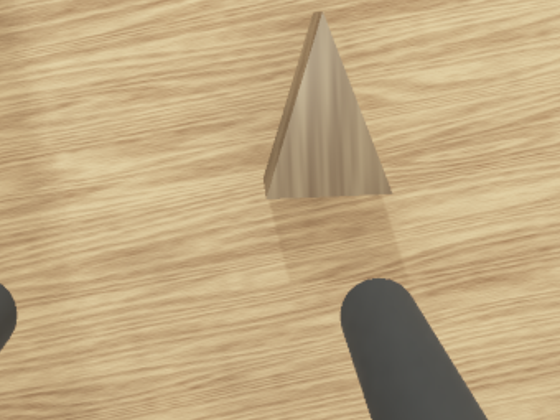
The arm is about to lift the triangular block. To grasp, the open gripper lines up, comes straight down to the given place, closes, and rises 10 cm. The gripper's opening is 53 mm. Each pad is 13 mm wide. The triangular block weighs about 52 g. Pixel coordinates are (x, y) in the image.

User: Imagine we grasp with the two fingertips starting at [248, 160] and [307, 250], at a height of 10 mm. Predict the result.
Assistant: A finger catches its edge, and pushes it aside.
